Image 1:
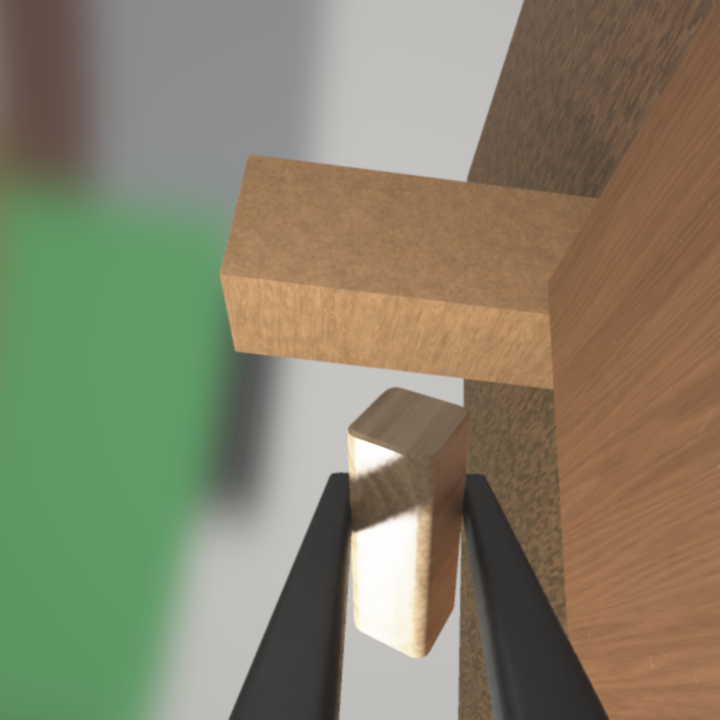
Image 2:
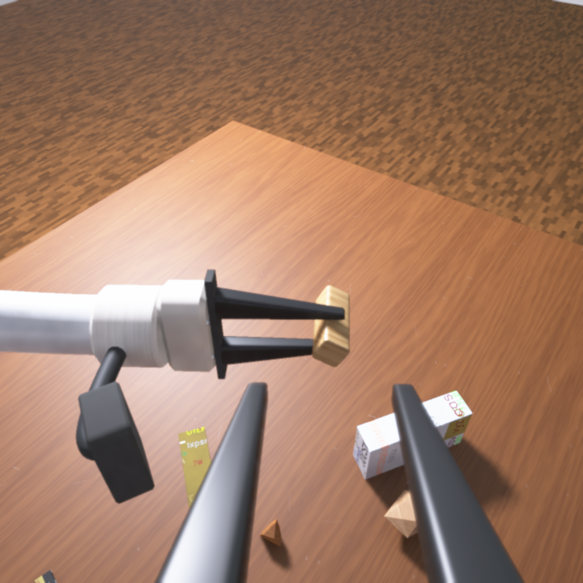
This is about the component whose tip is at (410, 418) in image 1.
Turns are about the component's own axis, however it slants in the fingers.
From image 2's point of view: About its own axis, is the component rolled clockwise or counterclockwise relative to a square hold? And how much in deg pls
clockwise, 29°
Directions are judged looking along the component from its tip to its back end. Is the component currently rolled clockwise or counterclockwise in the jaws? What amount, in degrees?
clockwise, 29°
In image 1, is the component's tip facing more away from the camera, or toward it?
toward
